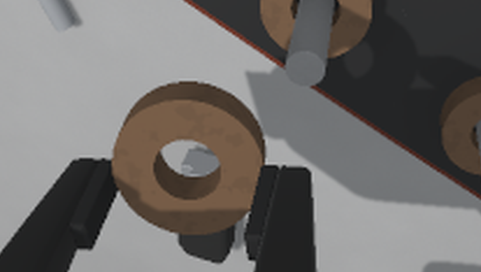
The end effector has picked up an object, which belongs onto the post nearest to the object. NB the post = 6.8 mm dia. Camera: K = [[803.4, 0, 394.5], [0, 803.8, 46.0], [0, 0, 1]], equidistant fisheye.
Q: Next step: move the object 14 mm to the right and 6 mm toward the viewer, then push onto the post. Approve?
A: No. Tilt the object's rear end 3° to the left and 9° away from the viewer, pivoting on its leading end. Then make that move, and guide it straight on.
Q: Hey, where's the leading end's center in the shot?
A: [192, 148]
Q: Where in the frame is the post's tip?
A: [305, 69]
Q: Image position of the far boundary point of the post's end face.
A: [300, 85]
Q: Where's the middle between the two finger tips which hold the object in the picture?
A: [189, 173]
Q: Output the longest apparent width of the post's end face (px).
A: 40
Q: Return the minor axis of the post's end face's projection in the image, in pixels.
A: 35
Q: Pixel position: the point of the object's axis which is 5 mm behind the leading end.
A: [188, 164]
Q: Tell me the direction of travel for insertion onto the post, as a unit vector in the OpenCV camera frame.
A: [-0.01, -0.47, 0.88]
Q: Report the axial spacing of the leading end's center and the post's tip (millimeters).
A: 22
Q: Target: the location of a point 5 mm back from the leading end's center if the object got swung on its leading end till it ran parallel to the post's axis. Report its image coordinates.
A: [185, 168]
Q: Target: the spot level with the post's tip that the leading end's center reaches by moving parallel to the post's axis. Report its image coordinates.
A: [218, 74]
